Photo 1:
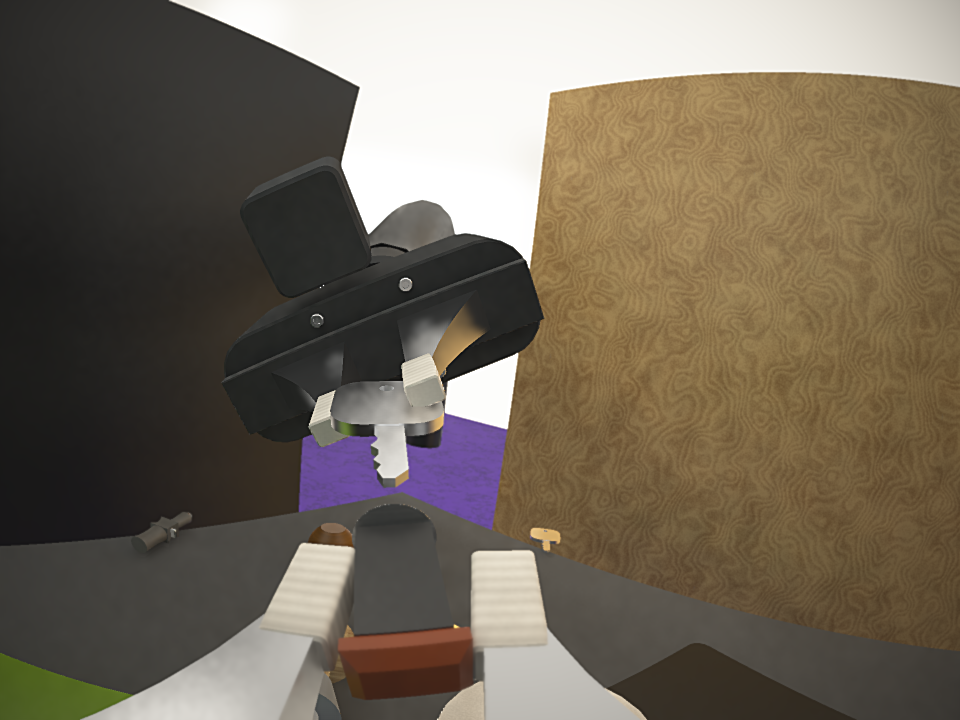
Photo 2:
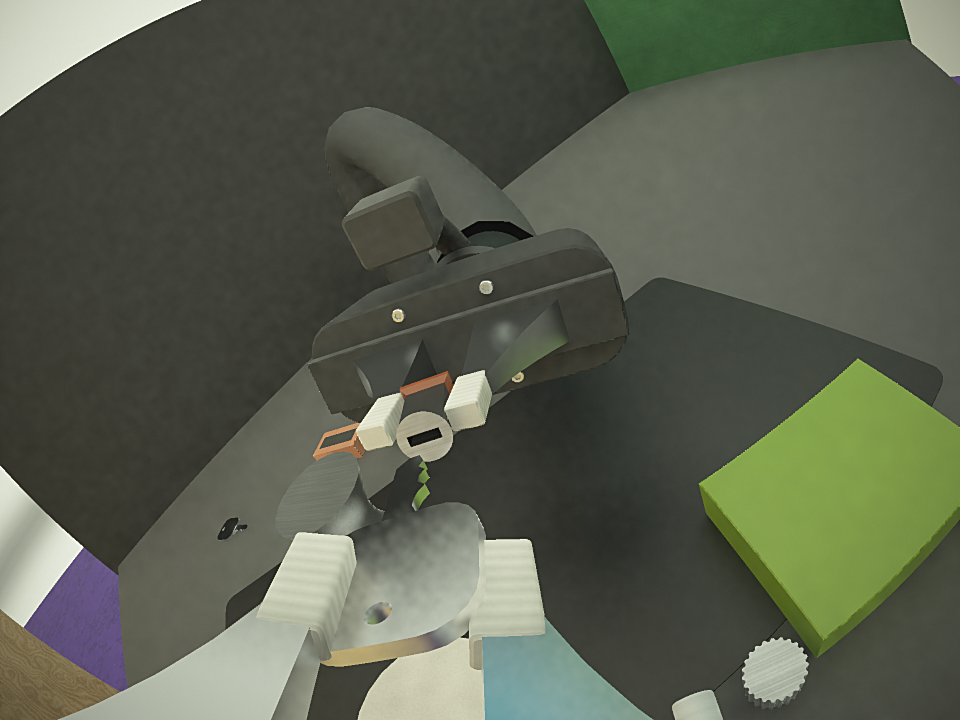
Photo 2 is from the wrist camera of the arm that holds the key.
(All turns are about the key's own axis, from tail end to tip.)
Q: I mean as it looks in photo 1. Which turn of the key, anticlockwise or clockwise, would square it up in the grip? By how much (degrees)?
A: anticlockwise, 22°
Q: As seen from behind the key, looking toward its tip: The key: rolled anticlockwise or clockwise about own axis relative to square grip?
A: anticlockwise
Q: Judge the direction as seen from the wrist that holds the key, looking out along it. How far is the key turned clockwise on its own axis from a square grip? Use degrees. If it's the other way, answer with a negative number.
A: -22
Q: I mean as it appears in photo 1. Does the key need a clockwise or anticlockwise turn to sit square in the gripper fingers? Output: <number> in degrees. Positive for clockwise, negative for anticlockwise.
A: -22
